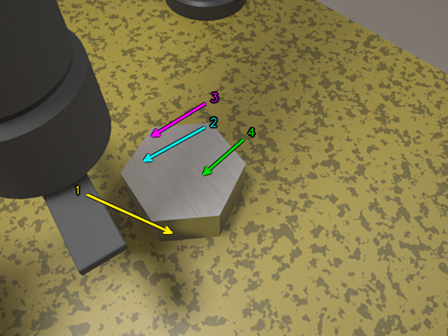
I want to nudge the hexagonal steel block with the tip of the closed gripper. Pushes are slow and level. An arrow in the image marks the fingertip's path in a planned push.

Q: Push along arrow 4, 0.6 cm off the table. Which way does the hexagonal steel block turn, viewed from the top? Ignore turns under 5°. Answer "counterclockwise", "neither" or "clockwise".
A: neither
